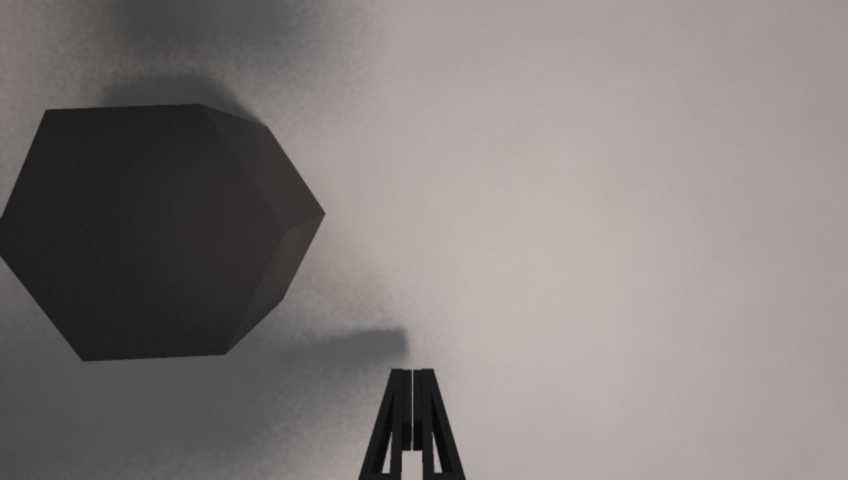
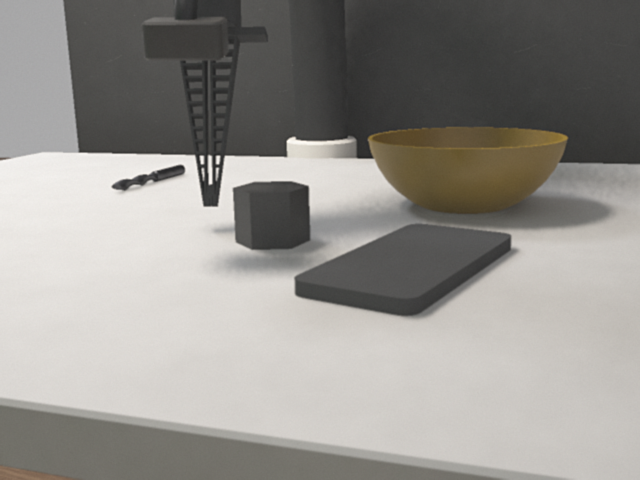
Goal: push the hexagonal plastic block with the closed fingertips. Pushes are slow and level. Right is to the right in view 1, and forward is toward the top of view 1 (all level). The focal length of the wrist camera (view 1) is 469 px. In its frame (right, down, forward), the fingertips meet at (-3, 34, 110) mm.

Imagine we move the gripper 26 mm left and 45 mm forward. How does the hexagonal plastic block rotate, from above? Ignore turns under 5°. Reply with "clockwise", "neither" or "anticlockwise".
anticlockwise

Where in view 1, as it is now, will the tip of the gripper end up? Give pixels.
(294, 189)

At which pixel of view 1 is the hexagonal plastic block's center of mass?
(190, 225)

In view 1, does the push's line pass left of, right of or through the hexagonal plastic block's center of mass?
Right of it
